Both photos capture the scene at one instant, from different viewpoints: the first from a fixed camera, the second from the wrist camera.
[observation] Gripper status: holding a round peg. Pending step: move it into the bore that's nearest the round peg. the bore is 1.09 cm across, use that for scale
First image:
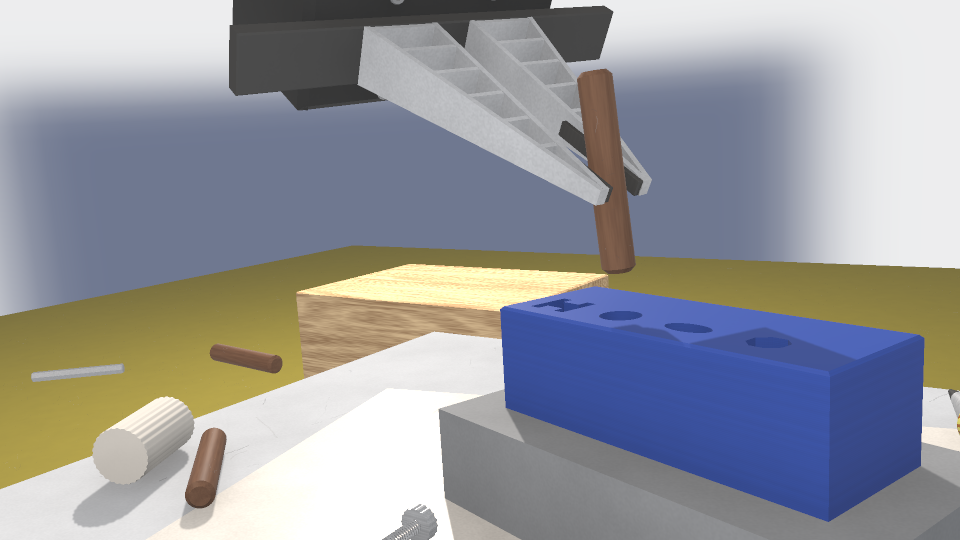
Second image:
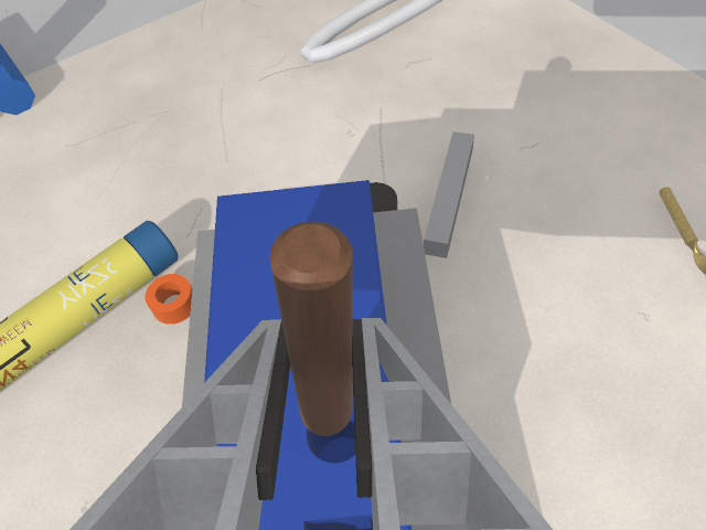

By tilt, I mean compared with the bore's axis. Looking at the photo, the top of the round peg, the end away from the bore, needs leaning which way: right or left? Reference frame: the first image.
right
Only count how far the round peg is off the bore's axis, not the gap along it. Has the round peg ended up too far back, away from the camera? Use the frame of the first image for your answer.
Yes
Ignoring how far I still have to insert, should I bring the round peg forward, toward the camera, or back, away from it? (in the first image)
I should bring it forward.
